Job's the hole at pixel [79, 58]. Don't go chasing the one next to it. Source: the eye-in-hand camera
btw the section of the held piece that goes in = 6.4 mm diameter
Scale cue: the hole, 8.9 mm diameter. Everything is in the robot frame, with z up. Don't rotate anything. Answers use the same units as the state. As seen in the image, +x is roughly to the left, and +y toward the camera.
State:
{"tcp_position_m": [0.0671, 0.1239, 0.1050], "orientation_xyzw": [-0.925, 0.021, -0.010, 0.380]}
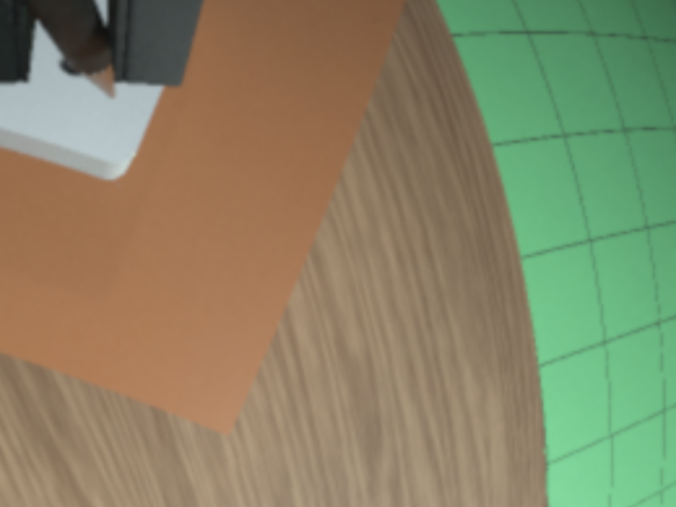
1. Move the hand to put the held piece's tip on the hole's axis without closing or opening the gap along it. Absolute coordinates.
[0.0718, 0.1093, 0.1050]
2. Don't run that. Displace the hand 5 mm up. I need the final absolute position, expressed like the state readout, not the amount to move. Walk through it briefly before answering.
Now at [0.0671, 0.1239, 0.1050]
Move by [0.0000, 0.0000, 0.0050]
x: 0.0671 + 0.0000 = 0.0671
y: 0.1239 + 0.0000 = 0.1239
z: 0.1050 + 0.0050 = 0.1100
So: [0.0671, 0.1239, 0.1100]
